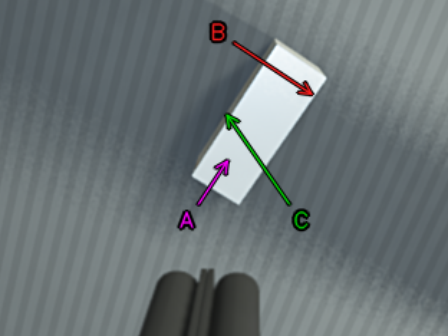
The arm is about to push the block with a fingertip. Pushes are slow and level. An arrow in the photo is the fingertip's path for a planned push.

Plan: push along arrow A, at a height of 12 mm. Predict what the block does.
It slides along with almost no turn.
